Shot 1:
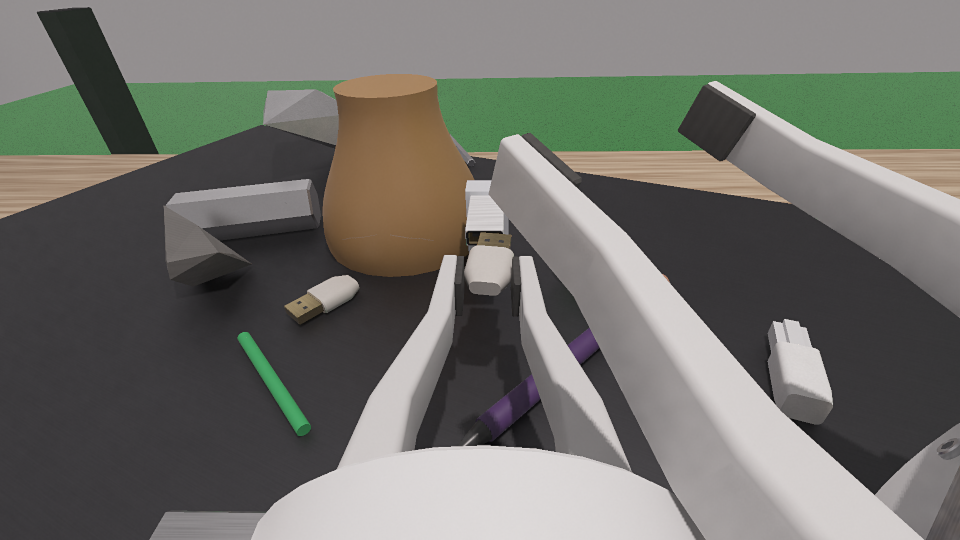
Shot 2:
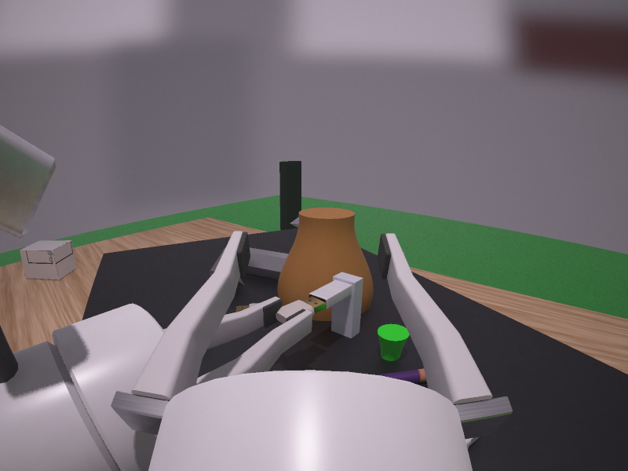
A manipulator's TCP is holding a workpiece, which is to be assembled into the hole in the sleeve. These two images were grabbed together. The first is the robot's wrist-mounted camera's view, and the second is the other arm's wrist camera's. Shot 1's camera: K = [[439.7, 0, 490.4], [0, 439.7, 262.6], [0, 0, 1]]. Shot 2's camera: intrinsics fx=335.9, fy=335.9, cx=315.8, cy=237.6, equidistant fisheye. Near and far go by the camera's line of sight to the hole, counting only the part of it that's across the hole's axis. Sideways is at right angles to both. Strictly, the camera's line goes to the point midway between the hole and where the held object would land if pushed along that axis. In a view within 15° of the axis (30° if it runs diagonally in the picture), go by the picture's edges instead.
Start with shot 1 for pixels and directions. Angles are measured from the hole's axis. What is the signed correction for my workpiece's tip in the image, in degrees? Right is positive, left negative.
-6°

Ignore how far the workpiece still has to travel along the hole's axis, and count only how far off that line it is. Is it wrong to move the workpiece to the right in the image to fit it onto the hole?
Yes

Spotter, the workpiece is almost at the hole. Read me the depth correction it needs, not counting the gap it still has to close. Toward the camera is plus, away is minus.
-2.8 mm

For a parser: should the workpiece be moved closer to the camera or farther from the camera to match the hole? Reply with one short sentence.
It should be moved farther from the camera.
